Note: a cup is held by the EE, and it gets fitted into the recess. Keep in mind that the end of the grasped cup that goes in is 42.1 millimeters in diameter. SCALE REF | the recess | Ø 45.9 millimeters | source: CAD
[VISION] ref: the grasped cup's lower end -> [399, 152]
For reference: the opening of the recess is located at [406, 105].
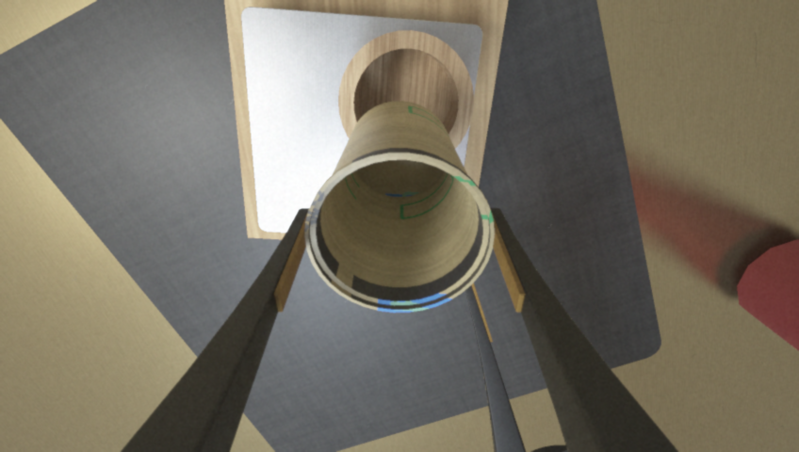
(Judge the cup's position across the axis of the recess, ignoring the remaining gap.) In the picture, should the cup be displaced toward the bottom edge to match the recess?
No

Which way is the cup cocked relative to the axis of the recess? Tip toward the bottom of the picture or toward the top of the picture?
up

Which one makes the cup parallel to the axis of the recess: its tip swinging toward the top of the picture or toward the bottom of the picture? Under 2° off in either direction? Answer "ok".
down

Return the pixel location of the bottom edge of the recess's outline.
[405, 157]

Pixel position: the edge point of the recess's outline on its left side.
[353, 105]

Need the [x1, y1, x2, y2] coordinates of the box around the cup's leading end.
[349, 101, 450, 197]

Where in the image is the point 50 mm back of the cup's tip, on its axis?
[399, 210]

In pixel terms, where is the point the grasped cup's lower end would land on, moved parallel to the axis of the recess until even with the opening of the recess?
[399, 143]

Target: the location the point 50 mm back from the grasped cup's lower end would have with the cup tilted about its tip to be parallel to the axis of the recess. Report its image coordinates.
[400, 193]
